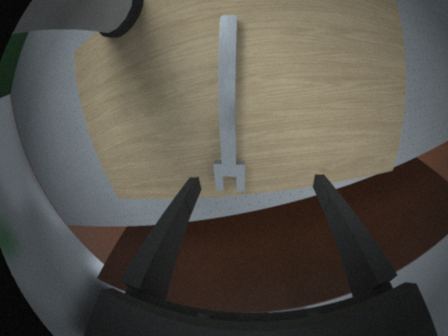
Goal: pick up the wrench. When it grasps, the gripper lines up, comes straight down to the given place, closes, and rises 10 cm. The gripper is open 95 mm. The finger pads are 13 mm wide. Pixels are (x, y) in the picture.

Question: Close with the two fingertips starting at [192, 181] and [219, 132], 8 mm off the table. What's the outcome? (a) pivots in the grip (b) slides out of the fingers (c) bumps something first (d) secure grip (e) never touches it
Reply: c
